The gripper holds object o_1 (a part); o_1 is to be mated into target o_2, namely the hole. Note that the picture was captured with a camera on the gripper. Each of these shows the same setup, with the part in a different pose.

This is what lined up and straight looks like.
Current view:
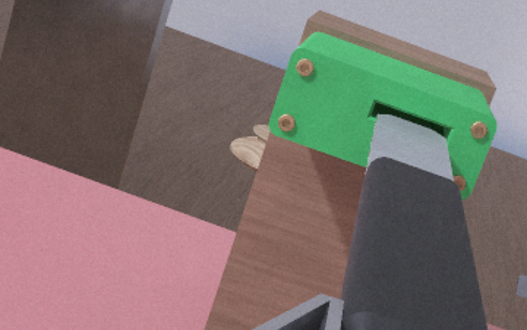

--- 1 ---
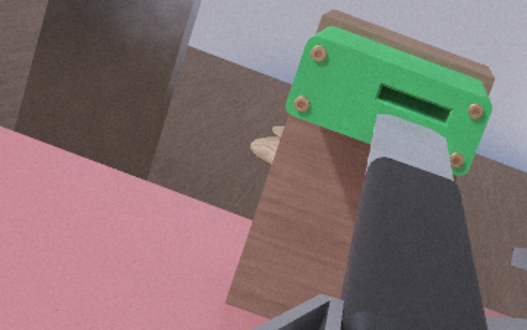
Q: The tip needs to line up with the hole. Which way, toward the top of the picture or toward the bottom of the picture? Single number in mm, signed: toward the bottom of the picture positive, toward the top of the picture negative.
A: -1.2

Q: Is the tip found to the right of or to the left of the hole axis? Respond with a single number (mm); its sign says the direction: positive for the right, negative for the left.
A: -0.5

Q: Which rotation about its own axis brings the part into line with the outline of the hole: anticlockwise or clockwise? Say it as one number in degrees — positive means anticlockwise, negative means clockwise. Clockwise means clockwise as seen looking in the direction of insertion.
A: 0

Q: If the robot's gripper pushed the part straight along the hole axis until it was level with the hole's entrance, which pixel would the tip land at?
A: (412, 108)

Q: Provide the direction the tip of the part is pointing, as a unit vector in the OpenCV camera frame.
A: [0.00, -0.24, 0.97]

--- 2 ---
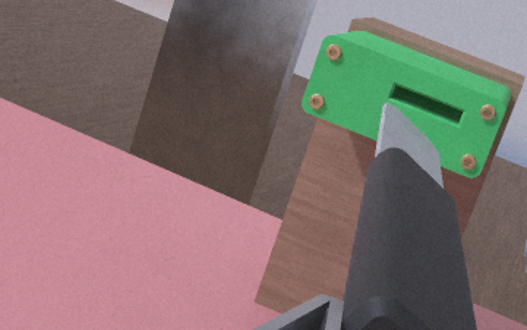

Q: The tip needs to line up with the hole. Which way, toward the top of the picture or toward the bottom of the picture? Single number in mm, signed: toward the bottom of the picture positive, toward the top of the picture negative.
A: -2.5

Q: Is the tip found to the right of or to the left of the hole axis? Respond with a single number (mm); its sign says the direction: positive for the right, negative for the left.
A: -1.0

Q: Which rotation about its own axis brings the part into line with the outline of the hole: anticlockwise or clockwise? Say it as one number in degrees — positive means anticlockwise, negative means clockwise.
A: 25

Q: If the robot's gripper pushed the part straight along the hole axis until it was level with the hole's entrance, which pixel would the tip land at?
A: (423, 111)

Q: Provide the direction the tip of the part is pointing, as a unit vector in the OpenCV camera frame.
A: [0.00, -0.24, 0.97]

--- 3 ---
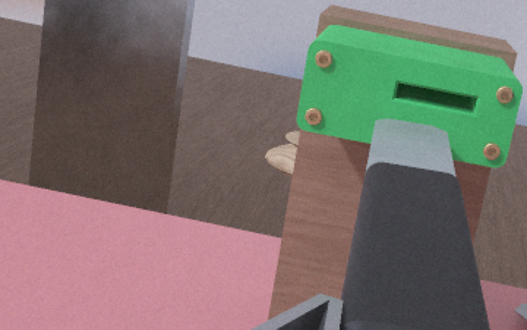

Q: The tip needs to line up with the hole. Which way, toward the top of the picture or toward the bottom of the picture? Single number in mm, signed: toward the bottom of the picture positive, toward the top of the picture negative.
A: -7.8

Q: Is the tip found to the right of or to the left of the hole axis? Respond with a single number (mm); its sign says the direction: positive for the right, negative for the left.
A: -8.1

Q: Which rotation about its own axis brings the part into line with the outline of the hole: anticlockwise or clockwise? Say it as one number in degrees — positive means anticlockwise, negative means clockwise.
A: -2

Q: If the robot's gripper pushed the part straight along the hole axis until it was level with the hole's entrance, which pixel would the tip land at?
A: (410, 122)

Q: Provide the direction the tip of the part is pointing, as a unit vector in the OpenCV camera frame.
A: [0.00, -0.24, 0.97]

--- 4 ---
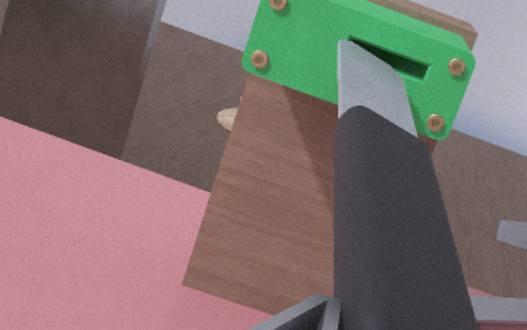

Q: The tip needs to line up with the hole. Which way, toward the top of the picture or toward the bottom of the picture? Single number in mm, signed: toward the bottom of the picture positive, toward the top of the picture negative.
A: 2.0

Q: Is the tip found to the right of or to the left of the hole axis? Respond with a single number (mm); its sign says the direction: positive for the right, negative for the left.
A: -5.5

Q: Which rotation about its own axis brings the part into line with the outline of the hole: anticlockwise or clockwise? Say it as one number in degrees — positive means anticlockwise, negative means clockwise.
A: 14

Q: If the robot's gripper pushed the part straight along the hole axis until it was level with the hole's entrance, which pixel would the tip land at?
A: (369, 53)

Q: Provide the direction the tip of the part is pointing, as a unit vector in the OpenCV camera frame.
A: [-0.08, -0.39, 0.92]

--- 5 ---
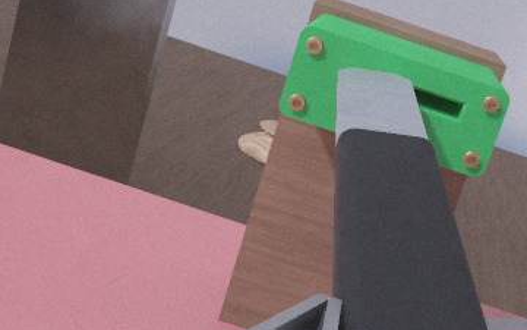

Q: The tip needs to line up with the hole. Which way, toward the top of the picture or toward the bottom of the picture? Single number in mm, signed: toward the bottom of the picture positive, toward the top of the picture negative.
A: 9.1

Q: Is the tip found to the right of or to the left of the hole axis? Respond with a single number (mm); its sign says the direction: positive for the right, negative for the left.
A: -15.6

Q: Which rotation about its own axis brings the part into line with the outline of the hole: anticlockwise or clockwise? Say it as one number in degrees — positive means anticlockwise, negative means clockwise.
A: -9

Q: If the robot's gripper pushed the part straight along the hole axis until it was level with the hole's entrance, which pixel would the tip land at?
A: (373, 71)

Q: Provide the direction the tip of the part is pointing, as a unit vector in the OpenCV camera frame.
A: [-0.08, -0.35, 0.93]

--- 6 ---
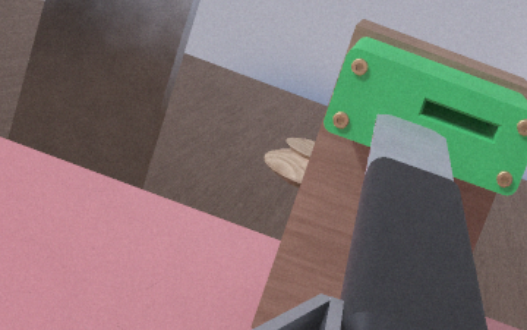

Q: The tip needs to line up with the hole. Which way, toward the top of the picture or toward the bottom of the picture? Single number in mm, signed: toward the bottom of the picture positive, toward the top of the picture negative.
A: 1.3

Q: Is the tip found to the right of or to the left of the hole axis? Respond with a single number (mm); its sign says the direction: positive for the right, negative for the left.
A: -16.3

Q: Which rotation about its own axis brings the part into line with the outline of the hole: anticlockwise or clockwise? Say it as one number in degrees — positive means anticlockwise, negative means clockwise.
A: 0

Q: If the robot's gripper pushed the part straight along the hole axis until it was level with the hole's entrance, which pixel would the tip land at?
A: (411, 117)

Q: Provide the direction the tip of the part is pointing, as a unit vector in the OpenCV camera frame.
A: [0.00, -0.24, 0.97]

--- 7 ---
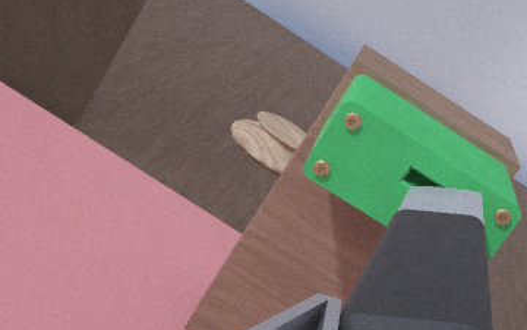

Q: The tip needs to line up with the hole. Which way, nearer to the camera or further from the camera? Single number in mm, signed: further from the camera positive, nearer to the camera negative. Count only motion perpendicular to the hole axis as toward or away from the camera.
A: 3.1

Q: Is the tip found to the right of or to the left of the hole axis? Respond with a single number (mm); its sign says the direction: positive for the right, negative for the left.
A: 2.2

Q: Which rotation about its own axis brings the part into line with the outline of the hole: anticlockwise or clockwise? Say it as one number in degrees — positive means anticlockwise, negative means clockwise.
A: -29

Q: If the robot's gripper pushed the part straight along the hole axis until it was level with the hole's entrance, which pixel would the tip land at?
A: (446, 186)

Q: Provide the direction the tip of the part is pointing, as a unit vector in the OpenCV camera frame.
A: [0.07, -0.10, 0.99]
